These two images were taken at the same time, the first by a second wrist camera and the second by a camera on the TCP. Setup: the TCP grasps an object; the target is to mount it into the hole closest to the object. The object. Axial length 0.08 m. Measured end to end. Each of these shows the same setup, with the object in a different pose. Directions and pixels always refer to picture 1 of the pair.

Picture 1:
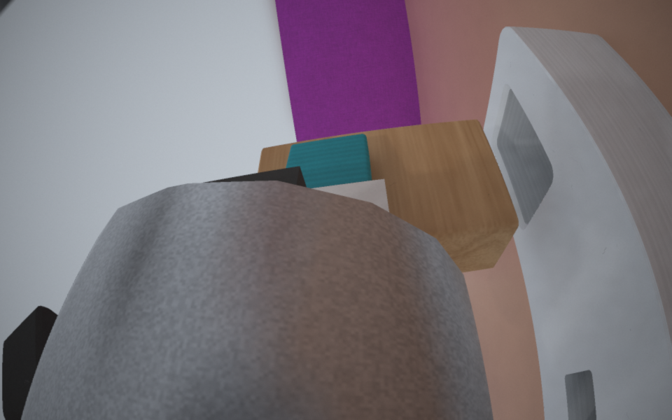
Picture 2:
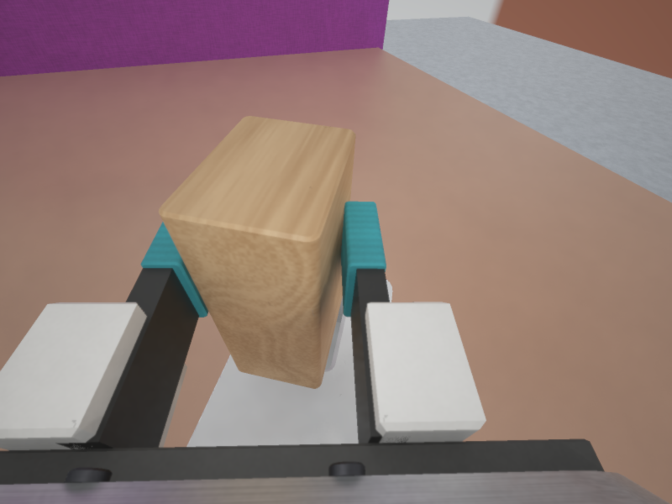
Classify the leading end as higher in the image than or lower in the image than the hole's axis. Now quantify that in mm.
lower, 13.4 mm

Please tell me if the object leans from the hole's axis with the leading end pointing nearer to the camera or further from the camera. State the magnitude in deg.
further, 1°

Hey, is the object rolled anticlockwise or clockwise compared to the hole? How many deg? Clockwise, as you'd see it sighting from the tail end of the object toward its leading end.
0°

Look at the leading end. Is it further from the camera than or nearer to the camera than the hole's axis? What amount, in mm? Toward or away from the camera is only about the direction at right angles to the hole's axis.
nearer, 9.8 mm

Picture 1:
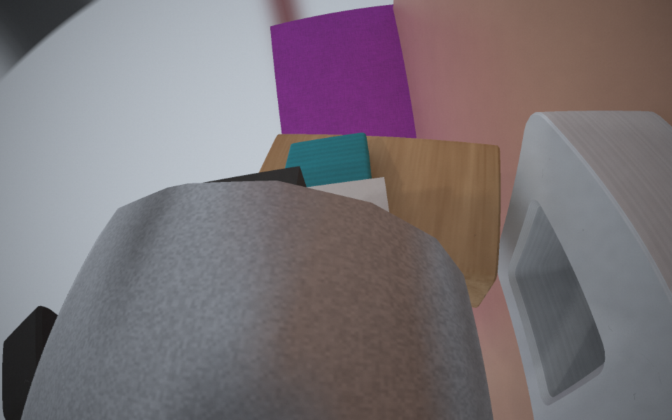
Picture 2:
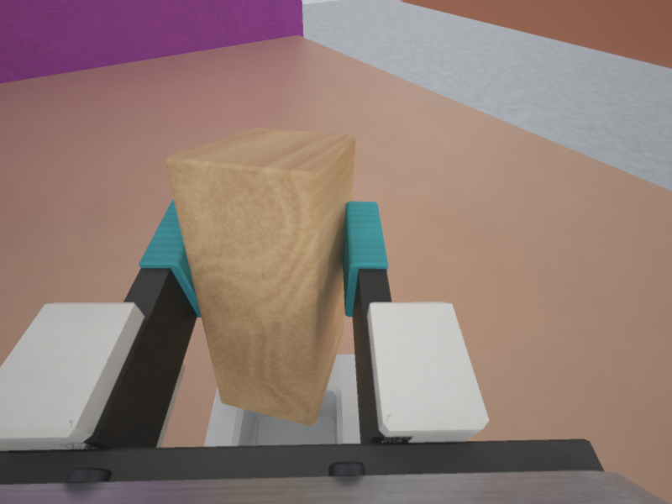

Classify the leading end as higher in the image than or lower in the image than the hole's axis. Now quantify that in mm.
higher, 25.4 mm

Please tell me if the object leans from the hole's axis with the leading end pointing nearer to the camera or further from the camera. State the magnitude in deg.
nearer, 9°

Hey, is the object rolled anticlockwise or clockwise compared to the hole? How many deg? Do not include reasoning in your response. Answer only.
clockwise, 15°

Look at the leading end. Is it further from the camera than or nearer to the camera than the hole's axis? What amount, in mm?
further, 17.1 mm

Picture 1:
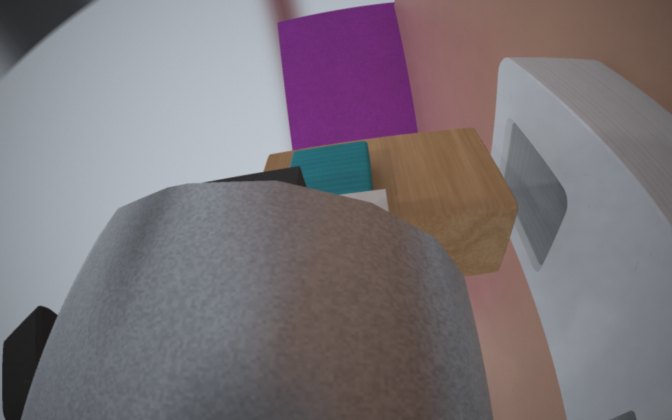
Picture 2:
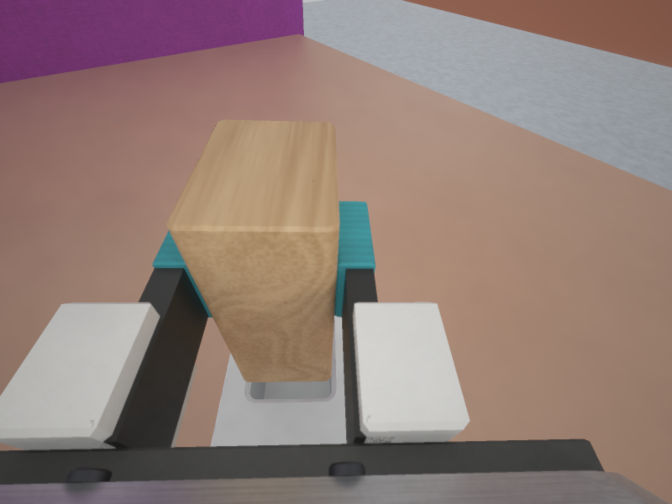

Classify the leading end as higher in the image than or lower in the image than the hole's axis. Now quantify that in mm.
0.0 mm

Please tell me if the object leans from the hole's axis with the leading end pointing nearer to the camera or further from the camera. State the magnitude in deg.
0°

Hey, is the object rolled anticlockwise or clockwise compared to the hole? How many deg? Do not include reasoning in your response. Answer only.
0°

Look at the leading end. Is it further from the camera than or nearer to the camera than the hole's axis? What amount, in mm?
0.0 mm

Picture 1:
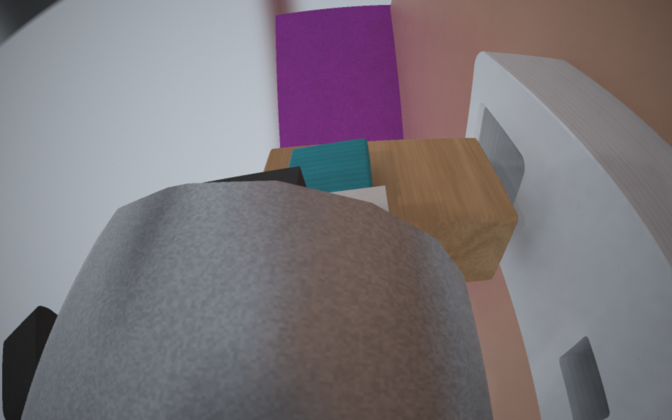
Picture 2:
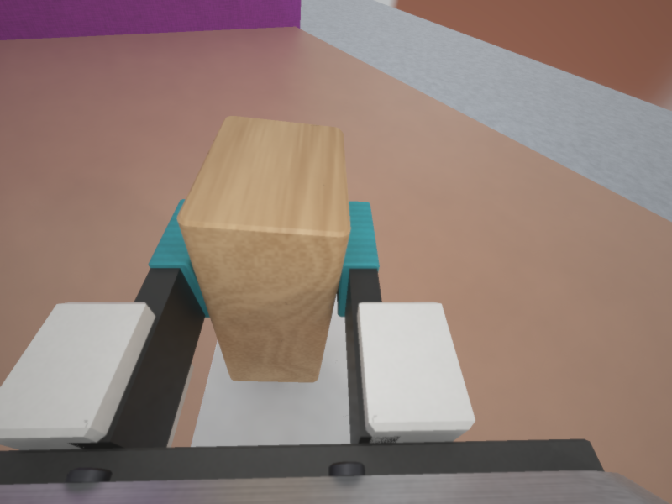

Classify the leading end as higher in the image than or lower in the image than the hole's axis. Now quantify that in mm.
lower, 16.3 mm

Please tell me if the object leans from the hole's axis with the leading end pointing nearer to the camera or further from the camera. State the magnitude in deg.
0°

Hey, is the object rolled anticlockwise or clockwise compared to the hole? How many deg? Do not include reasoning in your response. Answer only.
0°

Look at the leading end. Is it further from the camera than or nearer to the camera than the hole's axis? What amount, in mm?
nearer, 17.5 mm

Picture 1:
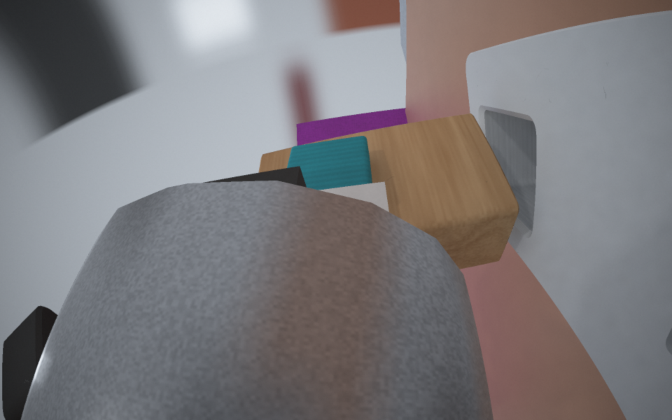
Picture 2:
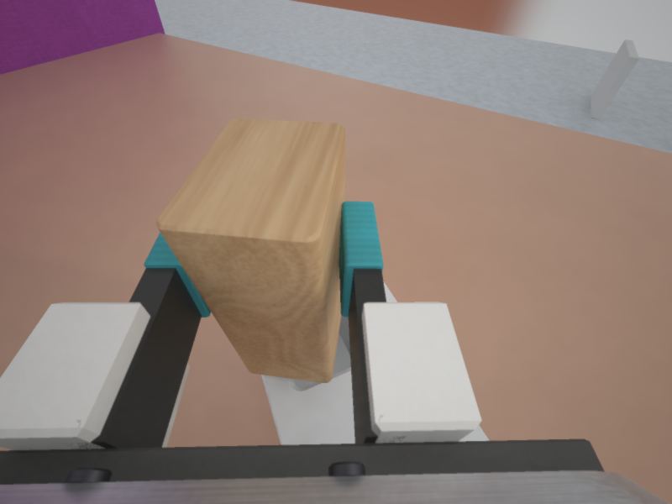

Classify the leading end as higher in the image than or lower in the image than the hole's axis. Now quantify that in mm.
lower, 7.4 mm

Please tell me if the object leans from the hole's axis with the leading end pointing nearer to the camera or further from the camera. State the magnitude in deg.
nearer, 1°

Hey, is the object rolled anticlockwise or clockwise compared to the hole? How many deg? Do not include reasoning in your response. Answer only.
clockwise, 32°

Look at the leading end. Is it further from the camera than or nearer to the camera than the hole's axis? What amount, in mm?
further, 1.1 mm
